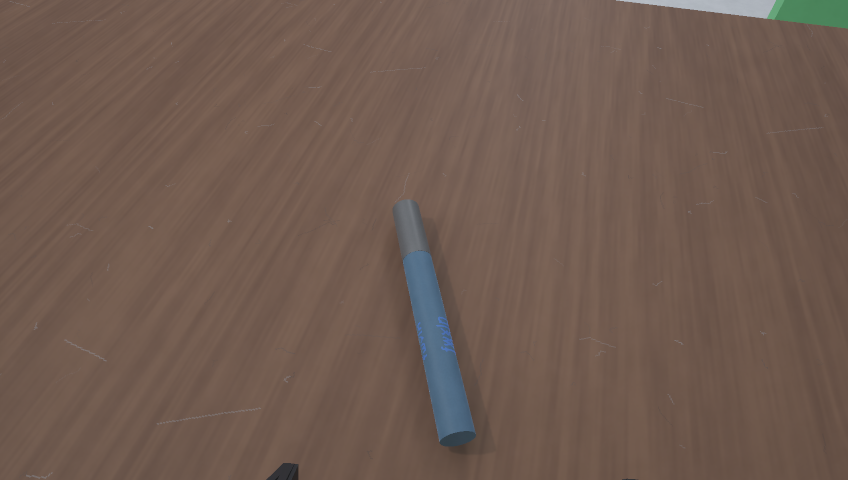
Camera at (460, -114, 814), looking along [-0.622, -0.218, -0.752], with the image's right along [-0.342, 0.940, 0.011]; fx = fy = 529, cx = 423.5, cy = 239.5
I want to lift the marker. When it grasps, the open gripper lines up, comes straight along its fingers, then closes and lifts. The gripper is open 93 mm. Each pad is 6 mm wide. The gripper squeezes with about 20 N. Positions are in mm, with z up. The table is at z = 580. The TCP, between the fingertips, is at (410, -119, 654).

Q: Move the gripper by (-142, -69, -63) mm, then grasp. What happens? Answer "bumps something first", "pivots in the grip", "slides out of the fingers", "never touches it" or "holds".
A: holds

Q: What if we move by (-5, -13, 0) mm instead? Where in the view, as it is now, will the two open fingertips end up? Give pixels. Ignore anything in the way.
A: (269, 442) and (578, 456)

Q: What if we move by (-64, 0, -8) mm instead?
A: (386, 312) and (634, 322)
